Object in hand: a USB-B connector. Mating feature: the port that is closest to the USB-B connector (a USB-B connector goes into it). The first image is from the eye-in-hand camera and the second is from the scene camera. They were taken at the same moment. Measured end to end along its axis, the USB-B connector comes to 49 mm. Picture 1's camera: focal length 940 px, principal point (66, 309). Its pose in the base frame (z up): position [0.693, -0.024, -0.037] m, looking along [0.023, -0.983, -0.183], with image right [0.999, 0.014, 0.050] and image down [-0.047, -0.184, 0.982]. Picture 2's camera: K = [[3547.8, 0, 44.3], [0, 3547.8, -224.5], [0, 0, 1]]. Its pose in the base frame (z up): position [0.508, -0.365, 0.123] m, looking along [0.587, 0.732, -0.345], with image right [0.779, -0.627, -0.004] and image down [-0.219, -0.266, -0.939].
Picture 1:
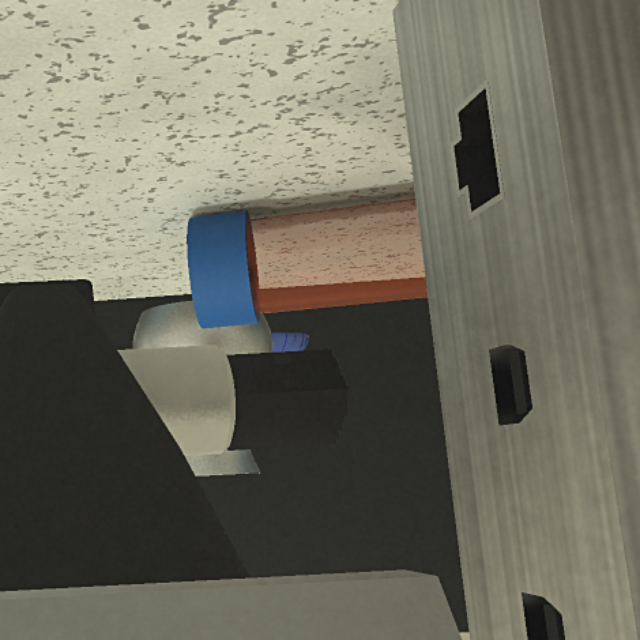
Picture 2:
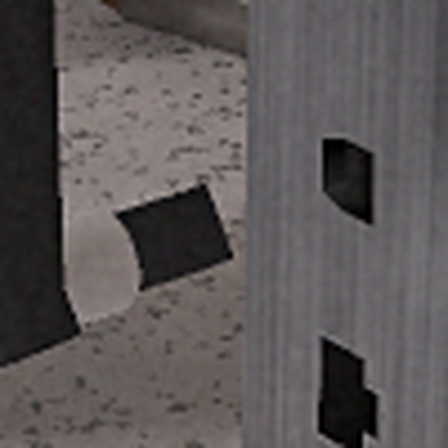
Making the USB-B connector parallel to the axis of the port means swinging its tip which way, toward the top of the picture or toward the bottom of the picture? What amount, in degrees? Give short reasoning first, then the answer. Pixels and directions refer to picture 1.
Tip at (333, 392)
10 mm back along its center line: (240, 397)
If it were straight, that would be at (239, 396)
The difference has a component of 0.9 px toward the bottom of the picture
At about 9.58 px/mm, that's 0.9 / 9.58 = 0.1 mm
Its rear end leans asin(0.1 / 10) = 1° that way, so its tip points toward the top of the picture
=> Down, 1 degree

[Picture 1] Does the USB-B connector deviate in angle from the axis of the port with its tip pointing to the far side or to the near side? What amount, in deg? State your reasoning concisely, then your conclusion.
If it were straight, the USB-B connector would be seen about 73° from end-on
It's seen about 69° from end-on
Its rear end leans 73 - 69 = 4° to the near side, so its tip points to the far side
=> Far side, 4 degrees

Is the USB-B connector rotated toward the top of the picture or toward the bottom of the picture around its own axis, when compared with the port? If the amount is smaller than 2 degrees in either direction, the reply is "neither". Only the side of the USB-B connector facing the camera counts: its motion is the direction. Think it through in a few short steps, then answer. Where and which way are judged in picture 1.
Across its tip, its midline runs from (322, 364) to (345, 421)
Matched to the port, that would run from (329, 354) to (338, 430)
So it's rolled about 36° toward the top of the picture
=> Up
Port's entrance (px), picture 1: (510, 383)
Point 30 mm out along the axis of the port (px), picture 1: (231, 397)
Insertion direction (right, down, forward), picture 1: [1.00, -0.05, 0.02]
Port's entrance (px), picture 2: (348, 177)
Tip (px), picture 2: (203, 228)
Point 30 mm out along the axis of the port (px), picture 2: (129, 263)
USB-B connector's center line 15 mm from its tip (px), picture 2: (84, 267)
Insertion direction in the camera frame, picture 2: [0.78, -0.22, 0.59]
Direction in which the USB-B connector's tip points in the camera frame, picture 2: [0.82, -0.19, 0.55]
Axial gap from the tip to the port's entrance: 19.4 mm
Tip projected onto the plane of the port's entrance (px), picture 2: (342, 174)
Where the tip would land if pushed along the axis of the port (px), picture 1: (514, 383)
